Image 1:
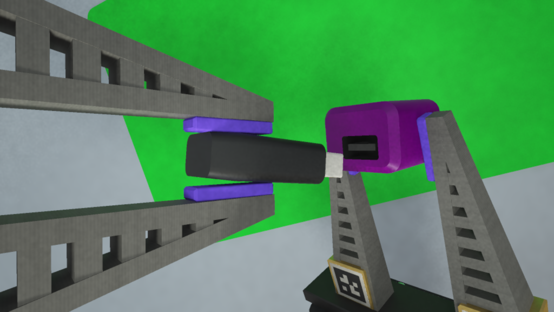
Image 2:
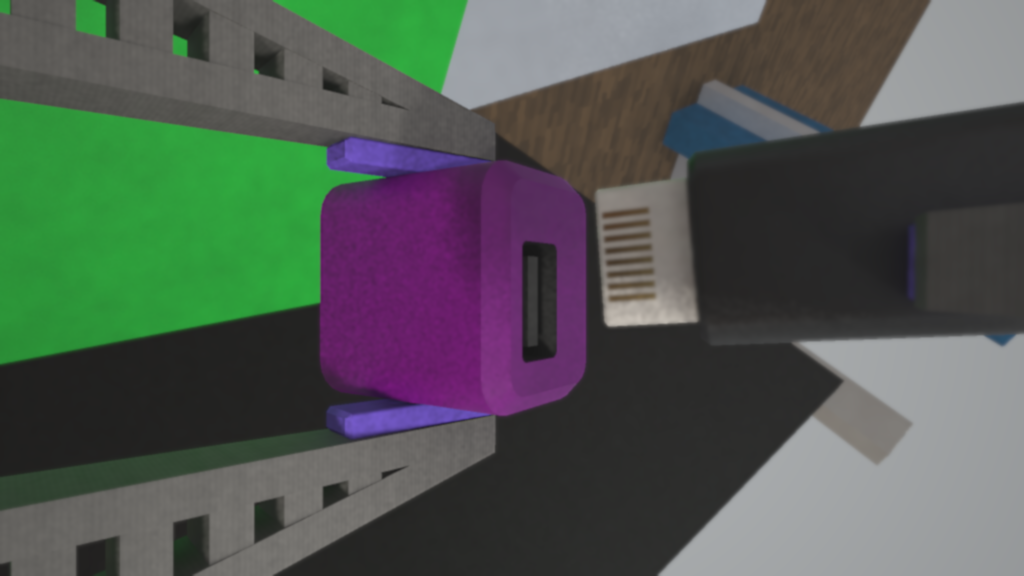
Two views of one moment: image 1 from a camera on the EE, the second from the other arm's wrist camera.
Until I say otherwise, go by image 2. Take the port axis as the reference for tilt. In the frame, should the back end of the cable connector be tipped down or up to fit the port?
down
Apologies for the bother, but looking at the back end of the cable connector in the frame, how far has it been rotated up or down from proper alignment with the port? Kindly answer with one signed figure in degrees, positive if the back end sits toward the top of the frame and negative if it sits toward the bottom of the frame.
+4°
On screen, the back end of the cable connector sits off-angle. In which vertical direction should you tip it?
Down
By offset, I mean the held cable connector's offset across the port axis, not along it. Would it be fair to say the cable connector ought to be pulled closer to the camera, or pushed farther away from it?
pushed
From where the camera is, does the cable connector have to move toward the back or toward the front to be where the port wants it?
back
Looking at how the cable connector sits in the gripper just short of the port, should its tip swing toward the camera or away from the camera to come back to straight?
Its tip should swing 12° away from the camera.
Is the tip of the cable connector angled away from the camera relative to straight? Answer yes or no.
no
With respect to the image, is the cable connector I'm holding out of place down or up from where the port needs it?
up
